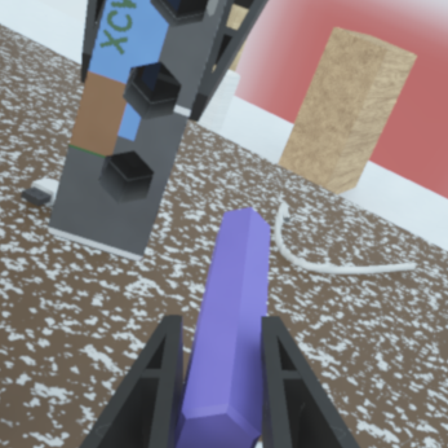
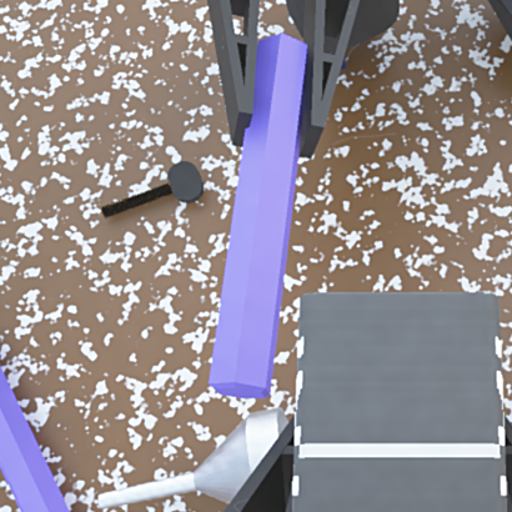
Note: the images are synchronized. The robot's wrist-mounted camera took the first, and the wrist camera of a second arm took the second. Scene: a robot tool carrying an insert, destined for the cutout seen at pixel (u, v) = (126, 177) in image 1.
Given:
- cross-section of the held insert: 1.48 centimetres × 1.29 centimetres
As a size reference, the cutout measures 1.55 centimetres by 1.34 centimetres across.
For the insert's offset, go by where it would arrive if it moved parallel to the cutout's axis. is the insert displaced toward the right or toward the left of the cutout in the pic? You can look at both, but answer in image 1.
toward the right
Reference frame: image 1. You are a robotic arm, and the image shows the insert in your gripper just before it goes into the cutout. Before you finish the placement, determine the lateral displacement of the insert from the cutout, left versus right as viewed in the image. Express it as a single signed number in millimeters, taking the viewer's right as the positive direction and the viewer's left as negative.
+33.2 mm
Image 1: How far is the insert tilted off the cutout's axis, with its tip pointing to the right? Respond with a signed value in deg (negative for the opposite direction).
4
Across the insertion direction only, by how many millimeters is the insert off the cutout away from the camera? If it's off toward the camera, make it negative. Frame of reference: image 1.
+9.5 mm
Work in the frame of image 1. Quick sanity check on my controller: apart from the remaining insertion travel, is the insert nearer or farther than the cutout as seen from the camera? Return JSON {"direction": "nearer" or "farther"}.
{"direction": "farther"}
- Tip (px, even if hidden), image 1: x=243, y=230
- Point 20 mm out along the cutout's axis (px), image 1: x=115, y=202
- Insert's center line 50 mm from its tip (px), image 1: x=231, y=314
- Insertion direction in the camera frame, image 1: [0.01, -0.42, 0.91]
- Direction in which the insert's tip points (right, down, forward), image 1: [0.08, -0.41, 0.91]
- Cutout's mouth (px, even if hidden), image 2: x=386, y=392
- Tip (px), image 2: x=239, y=393
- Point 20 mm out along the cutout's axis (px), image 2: x=387, y=309
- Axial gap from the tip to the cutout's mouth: 0.6 mm
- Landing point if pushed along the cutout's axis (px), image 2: x=239, y=395
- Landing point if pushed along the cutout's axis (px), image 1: x=243, y=229
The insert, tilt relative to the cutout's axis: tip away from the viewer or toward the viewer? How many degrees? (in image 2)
0 deg
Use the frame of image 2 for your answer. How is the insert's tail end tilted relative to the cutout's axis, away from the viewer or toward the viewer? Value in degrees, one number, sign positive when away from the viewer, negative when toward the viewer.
0
